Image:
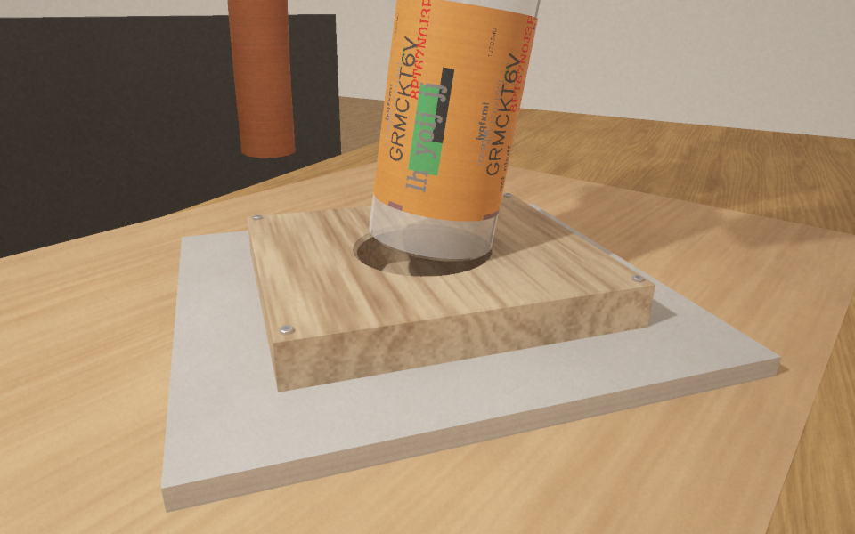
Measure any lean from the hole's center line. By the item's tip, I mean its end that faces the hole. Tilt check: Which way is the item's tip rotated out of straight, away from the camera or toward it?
The tip is rotated 2° toward the camera.
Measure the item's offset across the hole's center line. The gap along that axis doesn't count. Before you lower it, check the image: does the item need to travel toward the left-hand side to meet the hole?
Yes
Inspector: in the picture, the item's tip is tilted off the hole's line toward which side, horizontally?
Left
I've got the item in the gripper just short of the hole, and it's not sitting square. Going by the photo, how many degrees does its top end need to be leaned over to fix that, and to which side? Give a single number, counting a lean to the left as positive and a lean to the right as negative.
8°
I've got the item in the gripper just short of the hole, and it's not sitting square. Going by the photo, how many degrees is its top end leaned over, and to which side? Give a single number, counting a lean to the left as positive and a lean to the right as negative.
-8°
